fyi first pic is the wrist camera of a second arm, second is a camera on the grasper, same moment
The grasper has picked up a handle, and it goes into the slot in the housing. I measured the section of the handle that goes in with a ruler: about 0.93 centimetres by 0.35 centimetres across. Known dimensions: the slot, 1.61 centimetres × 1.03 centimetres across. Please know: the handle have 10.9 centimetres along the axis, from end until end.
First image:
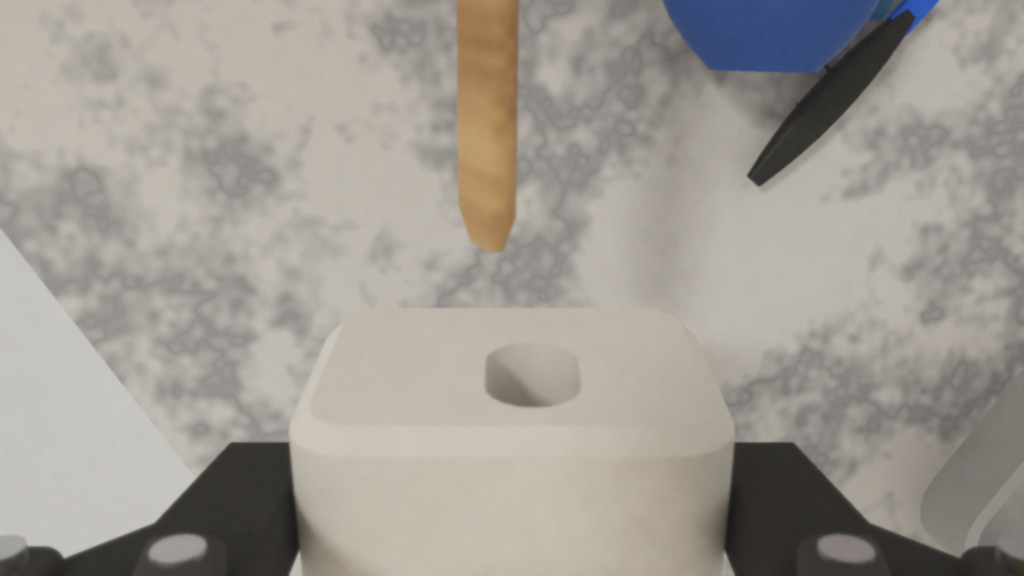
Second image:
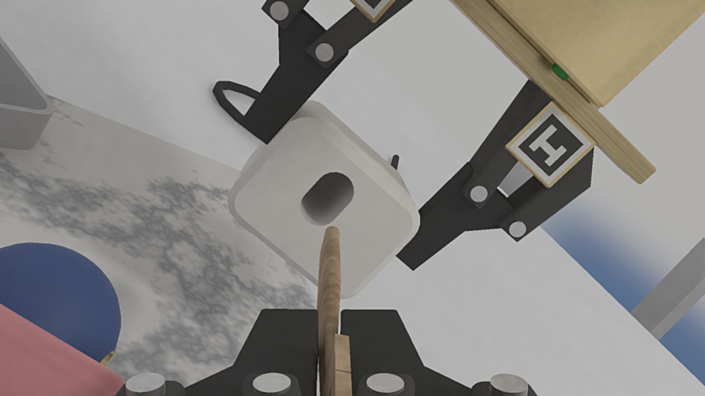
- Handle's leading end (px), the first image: (486, 244)
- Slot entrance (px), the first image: (532, 372)
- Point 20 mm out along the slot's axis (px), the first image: (533, 193)
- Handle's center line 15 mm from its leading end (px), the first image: (486, 105)
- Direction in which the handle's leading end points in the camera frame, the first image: [-0.01, 0.94, 0.35]
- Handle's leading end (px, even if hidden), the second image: (329, 239)
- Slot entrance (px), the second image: (327, 199)
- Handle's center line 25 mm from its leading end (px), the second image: (329, 275)
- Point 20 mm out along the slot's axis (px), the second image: (327, 220)
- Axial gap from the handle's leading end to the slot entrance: 13 mm
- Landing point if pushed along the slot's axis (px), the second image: (329, 223)
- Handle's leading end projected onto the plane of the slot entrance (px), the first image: (487, 355)
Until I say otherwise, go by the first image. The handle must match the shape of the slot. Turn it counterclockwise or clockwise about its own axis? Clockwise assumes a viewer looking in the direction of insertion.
Clockwise
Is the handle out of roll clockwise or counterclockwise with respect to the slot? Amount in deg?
29° counterclockwise
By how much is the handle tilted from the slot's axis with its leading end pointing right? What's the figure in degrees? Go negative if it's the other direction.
-1
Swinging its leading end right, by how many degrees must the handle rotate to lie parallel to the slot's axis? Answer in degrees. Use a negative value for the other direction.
1
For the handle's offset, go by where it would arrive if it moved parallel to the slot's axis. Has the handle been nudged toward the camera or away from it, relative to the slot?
Away from it
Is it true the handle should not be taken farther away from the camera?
Yes
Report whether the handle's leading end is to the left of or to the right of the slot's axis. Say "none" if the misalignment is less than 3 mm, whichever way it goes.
Left
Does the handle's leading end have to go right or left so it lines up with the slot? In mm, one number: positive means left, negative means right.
-5
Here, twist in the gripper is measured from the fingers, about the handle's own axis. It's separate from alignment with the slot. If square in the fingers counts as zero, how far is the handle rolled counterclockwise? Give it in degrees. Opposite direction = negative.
-12
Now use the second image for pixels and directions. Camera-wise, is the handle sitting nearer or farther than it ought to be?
farther
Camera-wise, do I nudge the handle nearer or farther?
nearer
